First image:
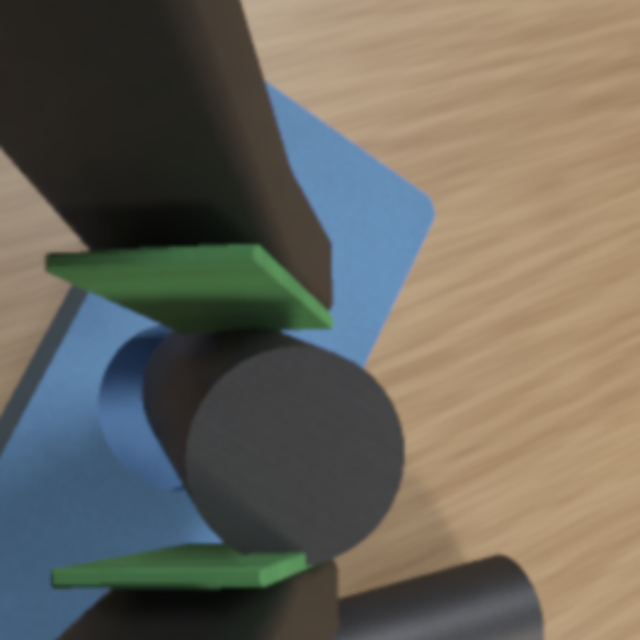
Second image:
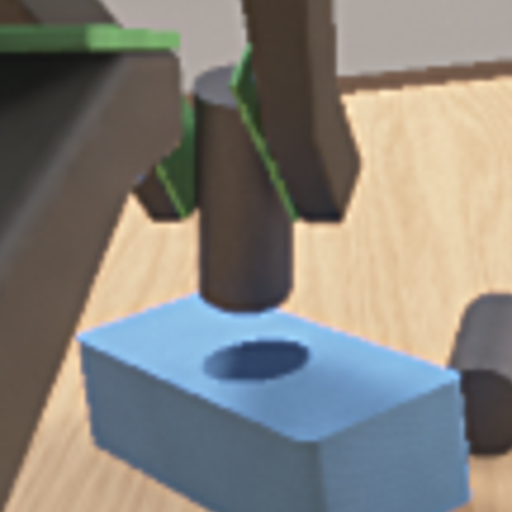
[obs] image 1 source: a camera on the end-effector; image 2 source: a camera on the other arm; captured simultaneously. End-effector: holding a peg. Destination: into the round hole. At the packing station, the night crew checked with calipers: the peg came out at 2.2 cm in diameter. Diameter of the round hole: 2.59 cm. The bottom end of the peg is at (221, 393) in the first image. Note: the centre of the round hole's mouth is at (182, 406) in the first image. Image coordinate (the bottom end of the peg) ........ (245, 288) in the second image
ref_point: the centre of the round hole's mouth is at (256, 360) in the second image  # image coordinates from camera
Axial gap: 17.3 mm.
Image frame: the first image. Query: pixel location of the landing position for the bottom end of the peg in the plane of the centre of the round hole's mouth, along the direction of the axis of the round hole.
(186, 402)

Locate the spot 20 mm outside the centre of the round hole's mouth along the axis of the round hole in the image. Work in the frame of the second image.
(245, 277)

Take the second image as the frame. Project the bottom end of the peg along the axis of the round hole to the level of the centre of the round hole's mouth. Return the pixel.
(254, 359)

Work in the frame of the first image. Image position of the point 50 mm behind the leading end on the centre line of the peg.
(294, 456)

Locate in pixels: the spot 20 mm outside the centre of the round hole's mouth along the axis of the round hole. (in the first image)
(224, 396)

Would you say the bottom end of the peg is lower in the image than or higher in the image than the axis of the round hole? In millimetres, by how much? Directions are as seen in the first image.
Higher, 1 mm

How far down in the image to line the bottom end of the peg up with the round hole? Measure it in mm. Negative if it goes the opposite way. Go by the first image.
1

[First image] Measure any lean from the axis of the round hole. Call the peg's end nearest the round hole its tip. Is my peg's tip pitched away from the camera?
Yes.

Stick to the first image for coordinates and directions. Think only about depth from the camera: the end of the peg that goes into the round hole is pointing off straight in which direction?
Away from the camera

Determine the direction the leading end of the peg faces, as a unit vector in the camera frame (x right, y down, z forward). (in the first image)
[-0.27, -0.20, 0.94]

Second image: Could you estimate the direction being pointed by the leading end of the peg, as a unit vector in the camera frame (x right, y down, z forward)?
[0.01, 0.92, 0.40]

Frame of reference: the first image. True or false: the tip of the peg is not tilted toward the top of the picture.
False

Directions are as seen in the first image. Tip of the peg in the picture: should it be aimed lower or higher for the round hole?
lower

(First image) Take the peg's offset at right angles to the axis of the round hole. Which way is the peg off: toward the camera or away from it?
Away from the camera, 1 mm.

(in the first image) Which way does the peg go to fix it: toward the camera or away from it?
Toward the camera, 1 mm.
